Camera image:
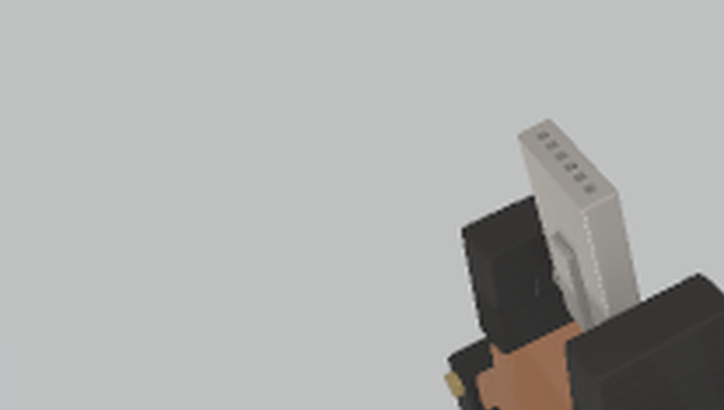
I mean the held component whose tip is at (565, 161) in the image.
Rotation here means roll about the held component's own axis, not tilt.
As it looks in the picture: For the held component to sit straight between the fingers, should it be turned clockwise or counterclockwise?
Counterclockwise
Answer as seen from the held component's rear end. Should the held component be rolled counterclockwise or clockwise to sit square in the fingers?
Clockwise
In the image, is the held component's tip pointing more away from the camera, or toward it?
Toward
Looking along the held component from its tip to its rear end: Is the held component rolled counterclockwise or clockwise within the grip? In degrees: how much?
Clockwise, 4°
